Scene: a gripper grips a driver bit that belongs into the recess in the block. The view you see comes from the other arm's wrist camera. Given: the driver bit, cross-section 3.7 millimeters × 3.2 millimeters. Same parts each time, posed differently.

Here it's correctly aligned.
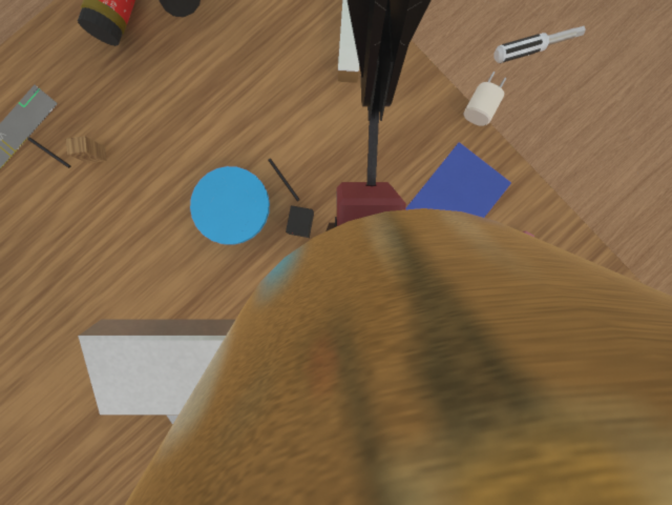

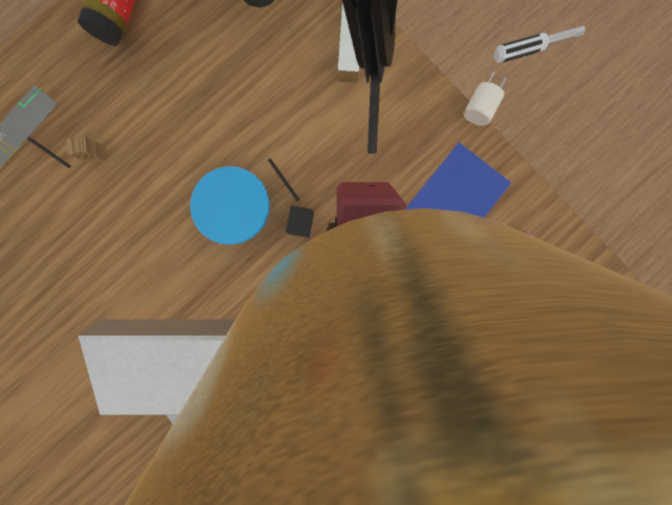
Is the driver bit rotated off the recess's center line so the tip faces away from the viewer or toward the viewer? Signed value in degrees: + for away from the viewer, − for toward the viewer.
-2.6

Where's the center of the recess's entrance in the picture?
[371, 185]

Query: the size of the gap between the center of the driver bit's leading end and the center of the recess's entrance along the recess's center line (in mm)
11.1

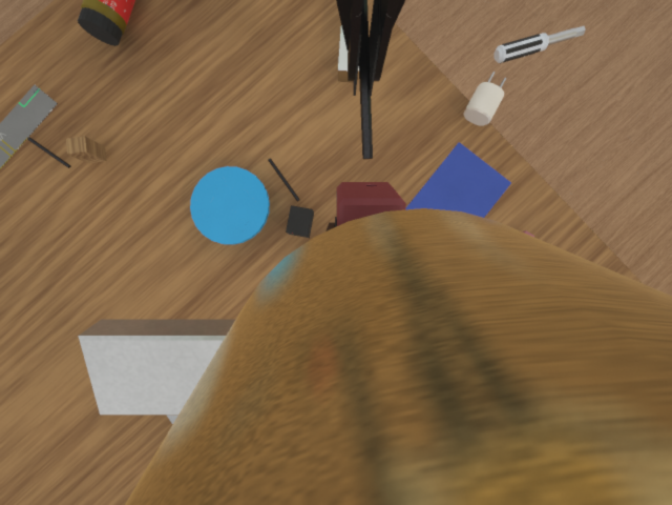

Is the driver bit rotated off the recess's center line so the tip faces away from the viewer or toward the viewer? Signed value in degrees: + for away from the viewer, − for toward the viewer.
-8.9

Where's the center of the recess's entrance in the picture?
[371, 185]

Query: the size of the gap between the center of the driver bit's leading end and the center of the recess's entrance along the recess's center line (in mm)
9.3

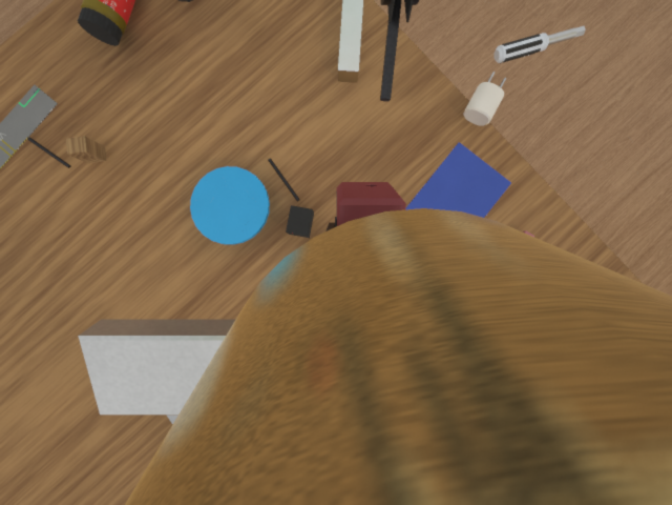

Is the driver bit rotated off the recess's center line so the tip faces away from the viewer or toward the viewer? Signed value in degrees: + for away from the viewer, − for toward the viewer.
-9.2

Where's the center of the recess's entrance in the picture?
[371, 185]

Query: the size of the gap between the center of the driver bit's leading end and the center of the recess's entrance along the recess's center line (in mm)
27.9

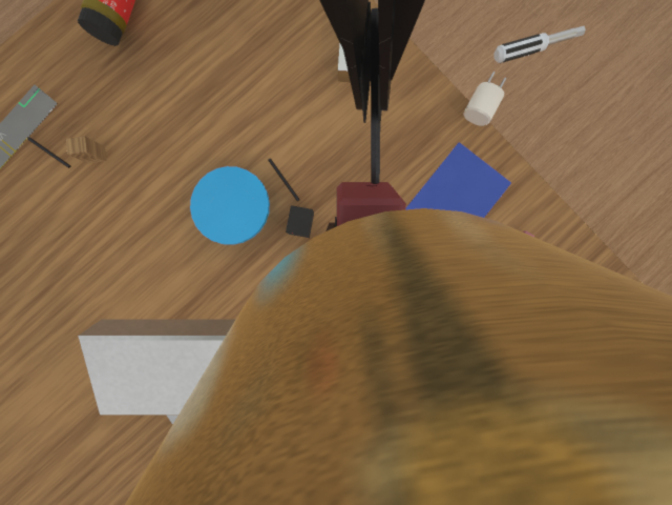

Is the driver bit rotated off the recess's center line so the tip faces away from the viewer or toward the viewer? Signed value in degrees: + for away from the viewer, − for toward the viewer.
5.3

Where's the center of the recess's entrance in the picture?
[371, 185]

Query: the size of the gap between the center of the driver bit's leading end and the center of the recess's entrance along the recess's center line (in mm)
0.3

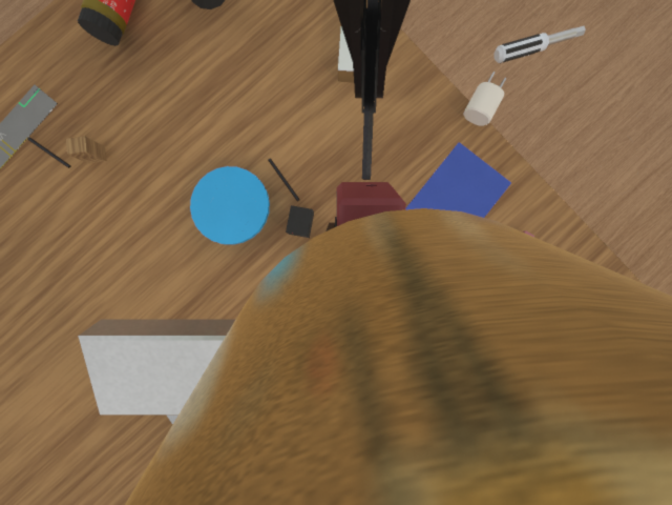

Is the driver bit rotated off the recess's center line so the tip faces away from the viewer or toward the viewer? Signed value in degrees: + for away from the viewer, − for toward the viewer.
0.0

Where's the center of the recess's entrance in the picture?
[371, 185]

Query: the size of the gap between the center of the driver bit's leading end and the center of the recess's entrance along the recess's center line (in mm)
2.4

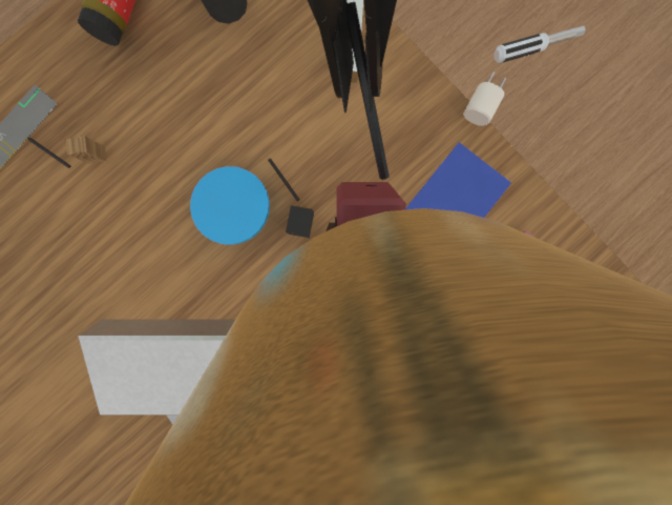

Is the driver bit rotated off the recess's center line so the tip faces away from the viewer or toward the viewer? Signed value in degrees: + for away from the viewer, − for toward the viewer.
6.3

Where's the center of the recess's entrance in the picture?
[371, 185]

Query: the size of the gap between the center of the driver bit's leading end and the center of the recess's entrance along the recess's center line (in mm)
2.6

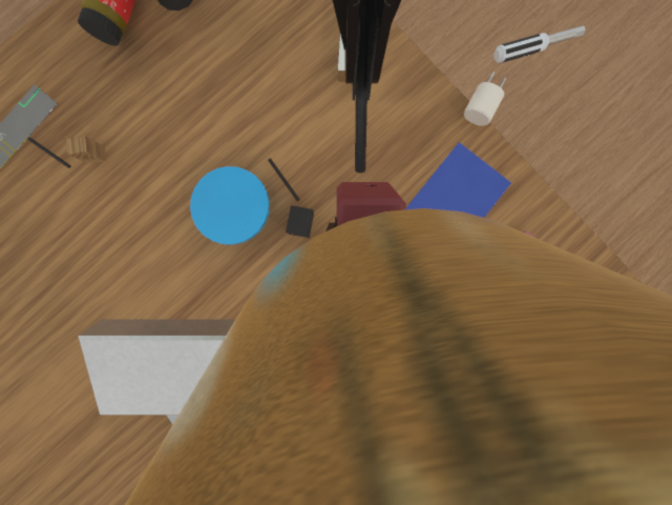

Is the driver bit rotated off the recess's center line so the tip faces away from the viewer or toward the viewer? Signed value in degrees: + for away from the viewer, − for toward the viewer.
6.6

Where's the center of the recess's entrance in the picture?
[371, 185]

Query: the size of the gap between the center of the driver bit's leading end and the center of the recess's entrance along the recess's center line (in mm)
5.8
